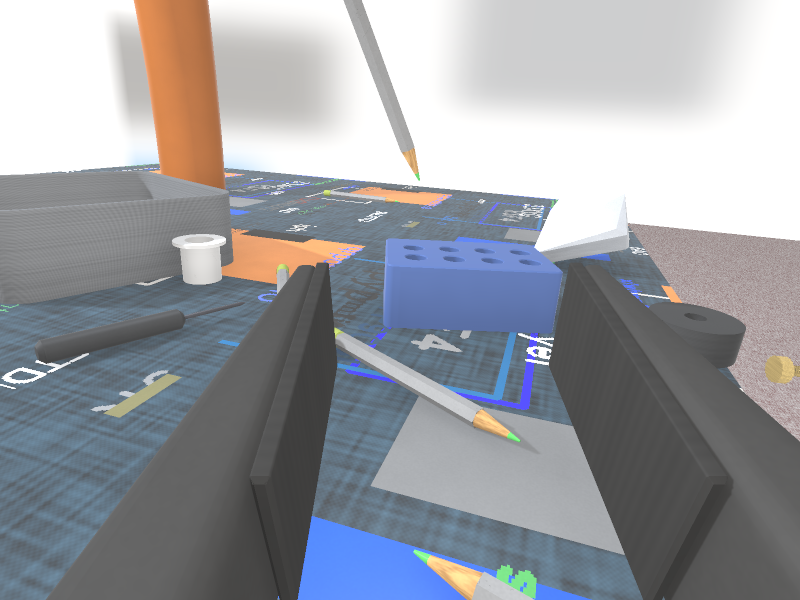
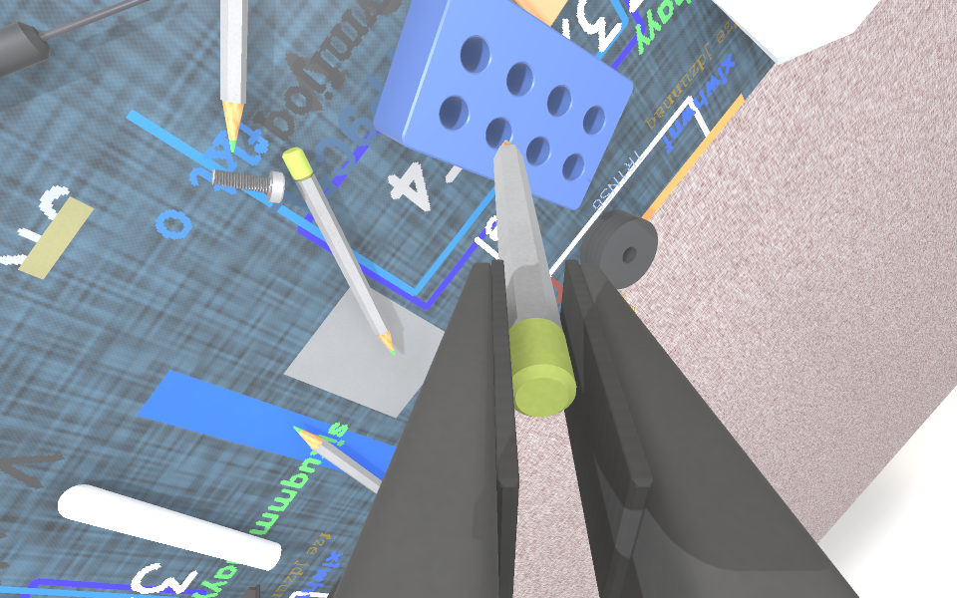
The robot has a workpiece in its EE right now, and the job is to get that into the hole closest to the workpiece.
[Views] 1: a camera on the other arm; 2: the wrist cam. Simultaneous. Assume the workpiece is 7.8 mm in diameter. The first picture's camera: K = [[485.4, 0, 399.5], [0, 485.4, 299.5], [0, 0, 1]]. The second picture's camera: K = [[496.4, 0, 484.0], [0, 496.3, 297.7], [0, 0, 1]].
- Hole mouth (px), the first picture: [416, 257]
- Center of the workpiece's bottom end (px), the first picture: [419, 180]
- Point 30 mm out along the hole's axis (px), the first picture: [419, 199]
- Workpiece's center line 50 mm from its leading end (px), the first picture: [381, 78]
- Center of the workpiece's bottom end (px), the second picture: [505, 141]
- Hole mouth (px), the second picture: [454, 113]
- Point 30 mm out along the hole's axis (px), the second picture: [496, 128]
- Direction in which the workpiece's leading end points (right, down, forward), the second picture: [0.00, -0.53, 0.85]
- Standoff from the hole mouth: 39.7 mm
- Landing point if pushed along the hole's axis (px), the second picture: [449, 120]
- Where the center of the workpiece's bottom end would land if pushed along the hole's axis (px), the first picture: [414, 258]
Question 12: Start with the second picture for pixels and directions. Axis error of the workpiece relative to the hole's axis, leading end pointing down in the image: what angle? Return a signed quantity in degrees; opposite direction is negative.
-12
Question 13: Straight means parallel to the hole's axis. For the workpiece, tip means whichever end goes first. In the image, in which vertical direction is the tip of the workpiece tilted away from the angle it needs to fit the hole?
Up
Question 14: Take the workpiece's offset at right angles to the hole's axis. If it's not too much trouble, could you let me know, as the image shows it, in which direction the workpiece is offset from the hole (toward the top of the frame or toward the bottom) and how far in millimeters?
Toward the bottom of the frame, 2.6 mm
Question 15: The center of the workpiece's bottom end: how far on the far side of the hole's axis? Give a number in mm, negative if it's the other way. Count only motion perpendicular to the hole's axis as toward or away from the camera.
-1.3
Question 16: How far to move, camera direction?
1.3 mm away from the camera.
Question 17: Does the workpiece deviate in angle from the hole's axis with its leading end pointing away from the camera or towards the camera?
Away
